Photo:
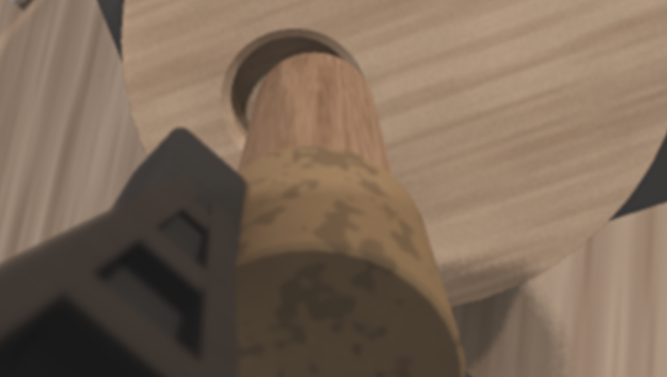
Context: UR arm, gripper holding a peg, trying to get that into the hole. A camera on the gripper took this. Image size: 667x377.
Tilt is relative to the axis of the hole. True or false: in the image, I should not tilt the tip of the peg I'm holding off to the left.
False
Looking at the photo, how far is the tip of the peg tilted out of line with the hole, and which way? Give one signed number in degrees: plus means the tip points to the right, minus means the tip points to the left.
3°
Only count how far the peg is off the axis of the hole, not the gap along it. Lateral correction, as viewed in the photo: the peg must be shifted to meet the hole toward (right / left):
Left
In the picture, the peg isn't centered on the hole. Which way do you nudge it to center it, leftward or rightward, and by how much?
Leftward, 4.0 mm
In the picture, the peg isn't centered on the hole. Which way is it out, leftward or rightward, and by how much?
Rightward, 4.0 mm
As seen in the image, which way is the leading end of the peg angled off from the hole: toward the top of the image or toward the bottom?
top
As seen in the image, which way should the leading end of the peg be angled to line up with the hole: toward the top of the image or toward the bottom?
bottom
